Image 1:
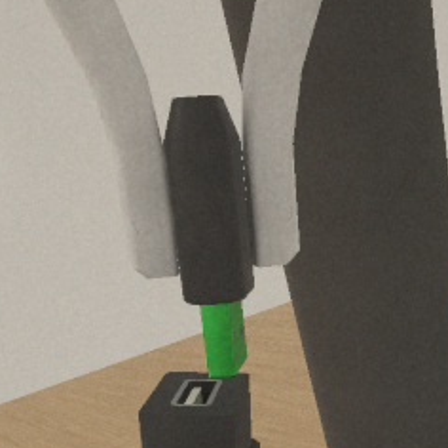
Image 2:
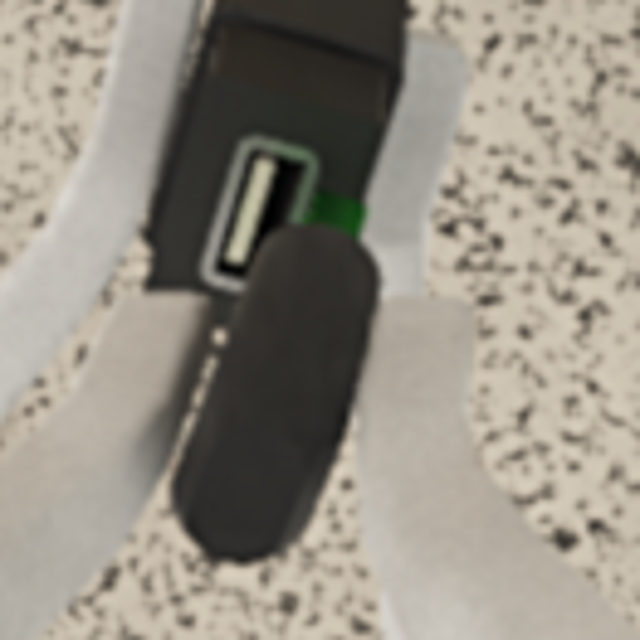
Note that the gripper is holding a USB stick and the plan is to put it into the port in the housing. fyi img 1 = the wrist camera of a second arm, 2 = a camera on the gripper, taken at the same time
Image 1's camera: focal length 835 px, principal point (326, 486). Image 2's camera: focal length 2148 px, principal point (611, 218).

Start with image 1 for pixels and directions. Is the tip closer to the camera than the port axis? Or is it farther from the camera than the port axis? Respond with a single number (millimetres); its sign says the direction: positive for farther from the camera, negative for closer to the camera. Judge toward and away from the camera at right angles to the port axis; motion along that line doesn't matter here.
-1.0
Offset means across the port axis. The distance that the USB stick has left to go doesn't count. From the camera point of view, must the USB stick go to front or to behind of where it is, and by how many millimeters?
To behind, 1.0 mm
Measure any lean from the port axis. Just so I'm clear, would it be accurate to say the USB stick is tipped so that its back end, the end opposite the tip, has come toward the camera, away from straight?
No
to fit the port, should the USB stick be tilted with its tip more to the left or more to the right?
left
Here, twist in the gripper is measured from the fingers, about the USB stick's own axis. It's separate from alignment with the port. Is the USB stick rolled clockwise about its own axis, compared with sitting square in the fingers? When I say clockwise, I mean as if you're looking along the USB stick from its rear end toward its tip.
Yes
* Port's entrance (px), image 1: (197, 392)
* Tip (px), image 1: (228, 367)
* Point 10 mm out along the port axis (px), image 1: (193, 333)
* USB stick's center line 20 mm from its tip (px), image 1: (214, 244)
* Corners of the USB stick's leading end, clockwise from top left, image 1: (222, 359), (248, 358), (235, 377), (208, 378)
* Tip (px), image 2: (320, 258)
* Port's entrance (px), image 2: (259, 218)
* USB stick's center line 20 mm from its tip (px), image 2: (288, 360)
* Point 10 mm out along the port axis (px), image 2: (249, 269)
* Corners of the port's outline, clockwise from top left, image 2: (251, 145), (309, 162), (267, 289), (211, 273)
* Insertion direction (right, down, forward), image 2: [-0.07, -0.41, 0.91]
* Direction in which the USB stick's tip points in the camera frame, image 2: [-0.01, -0.36, 0.93]
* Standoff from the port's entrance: 4.3 mm
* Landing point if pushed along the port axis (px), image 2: (323, 236)
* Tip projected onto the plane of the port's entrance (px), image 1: (230, 392)
